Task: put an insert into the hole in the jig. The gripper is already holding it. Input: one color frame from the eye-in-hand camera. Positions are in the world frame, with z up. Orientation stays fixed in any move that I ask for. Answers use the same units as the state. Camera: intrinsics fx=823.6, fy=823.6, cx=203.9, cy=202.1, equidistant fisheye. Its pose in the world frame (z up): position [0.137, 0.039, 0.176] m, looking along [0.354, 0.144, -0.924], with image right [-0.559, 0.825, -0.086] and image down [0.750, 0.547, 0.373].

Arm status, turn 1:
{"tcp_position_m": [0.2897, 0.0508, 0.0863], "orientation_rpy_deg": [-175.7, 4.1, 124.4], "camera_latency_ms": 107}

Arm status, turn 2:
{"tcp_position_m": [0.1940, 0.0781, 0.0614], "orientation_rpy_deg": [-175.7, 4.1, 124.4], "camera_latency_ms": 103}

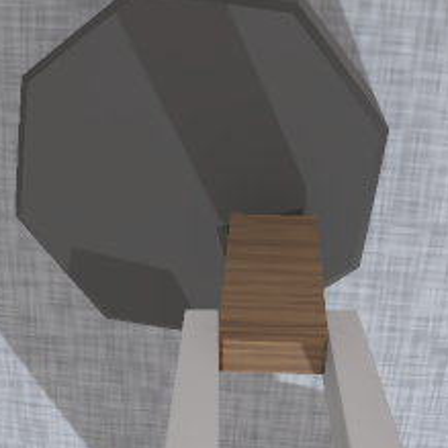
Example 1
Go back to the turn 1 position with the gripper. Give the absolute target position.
[0.2897, 0.0508, 0.0863]
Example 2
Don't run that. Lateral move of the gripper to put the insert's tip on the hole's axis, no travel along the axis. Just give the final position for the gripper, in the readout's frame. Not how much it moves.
[0.1967, 0.0778, 0.0614]
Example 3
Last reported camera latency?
103 ms
